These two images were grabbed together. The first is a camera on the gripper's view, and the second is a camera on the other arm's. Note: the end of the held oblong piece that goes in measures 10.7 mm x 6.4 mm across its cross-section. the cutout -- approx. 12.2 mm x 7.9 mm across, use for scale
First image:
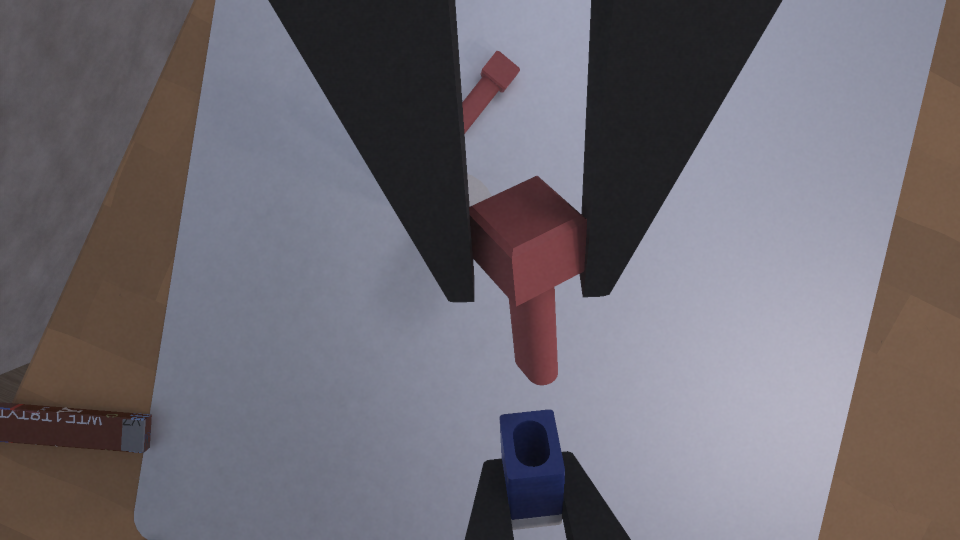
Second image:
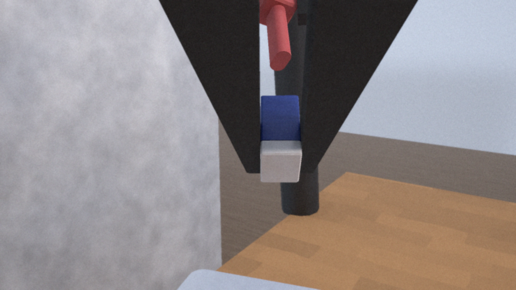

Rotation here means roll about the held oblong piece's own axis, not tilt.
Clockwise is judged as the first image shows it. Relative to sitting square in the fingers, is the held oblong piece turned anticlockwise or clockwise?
anticlockwise
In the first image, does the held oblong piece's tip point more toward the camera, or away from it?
away
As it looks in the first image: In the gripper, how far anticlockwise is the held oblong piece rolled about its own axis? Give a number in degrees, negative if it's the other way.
30
